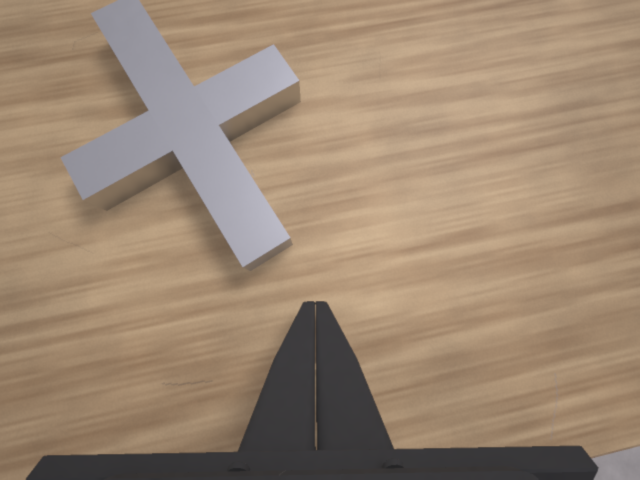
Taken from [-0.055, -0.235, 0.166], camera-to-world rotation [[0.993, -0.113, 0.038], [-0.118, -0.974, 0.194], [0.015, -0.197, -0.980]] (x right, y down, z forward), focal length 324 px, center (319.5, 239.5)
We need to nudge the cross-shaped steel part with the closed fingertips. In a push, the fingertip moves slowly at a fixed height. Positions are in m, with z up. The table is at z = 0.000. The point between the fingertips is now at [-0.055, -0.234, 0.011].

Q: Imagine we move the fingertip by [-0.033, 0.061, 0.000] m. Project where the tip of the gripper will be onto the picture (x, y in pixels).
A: [235, 189]

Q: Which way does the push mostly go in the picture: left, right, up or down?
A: up

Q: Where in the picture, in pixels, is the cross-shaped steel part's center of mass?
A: [190, 127]

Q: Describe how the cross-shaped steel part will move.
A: It slides along with almost no turn.

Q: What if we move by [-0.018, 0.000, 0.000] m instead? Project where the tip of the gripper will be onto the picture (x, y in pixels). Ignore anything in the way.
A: [276, 308]

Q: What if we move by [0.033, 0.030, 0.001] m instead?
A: [375, 234]

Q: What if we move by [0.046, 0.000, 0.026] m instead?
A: [431, 289]

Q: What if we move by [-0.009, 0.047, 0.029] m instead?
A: [279, 190]
